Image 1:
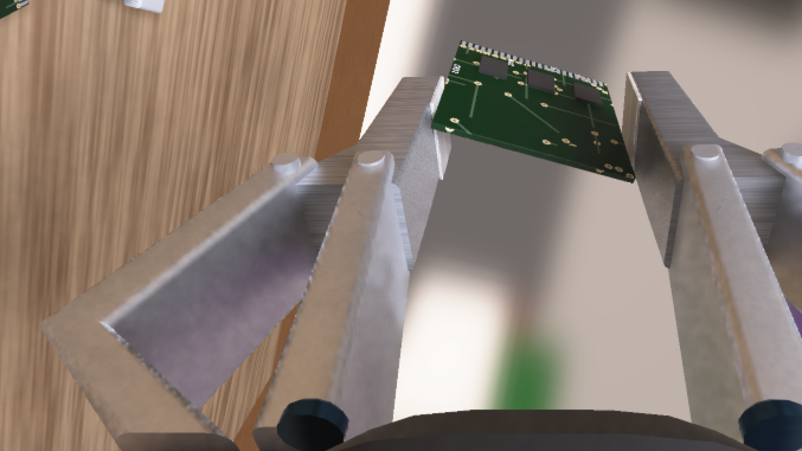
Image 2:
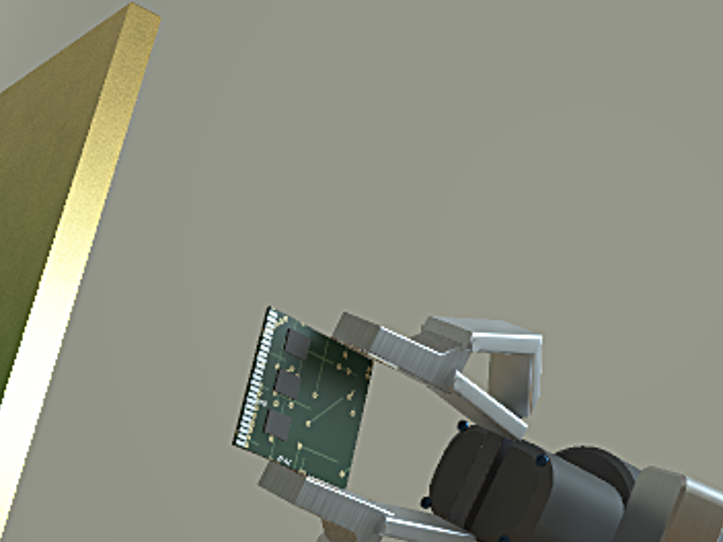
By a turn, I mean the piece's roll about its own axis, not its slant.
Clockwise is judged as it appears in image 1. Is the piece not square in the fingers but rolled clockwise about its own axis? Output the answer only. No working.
Yes

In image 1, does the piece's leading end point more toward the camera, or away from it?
Away

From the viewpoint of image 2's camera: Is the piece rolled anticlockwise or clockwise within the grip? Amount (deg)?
Anticlockwise, 18.8 degrees

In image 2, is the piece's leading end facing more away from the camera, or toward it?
Toward

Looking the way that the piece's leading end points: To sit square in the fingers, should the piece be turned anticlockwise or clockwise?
Anticlockwise
